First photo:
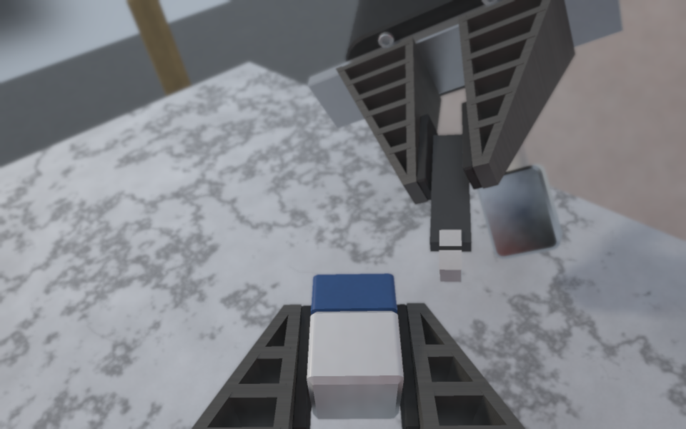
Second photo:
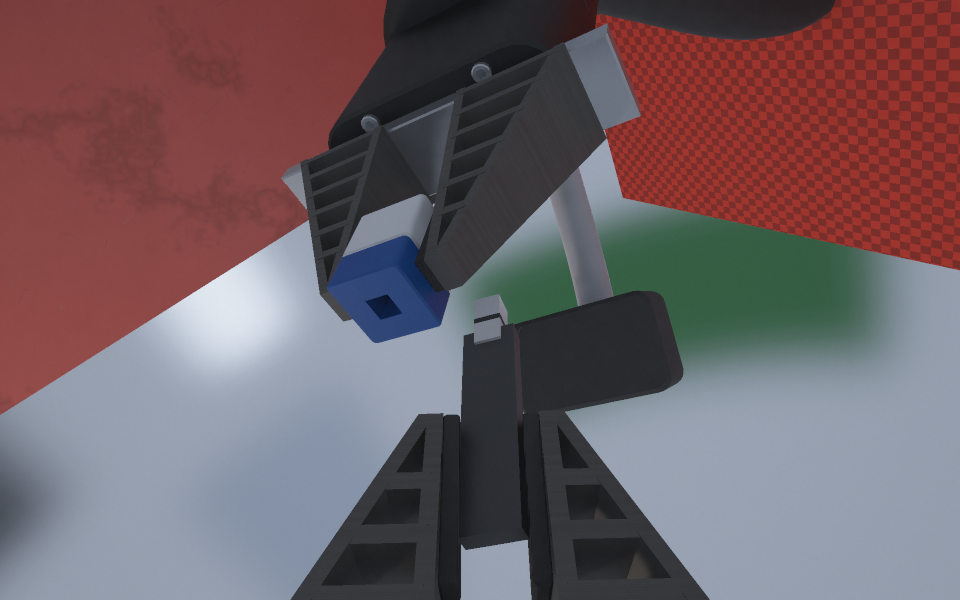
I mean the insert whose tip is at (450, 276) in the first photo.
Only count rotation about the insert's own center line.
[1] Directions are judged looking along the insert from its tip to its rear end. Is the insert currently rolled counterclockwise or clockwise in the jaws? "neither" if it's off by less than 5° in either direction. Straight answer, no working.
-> Clockwise
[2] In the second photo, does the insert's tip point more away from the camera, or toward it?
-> Away
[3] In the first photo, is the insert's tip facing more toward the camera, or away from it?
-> Toward
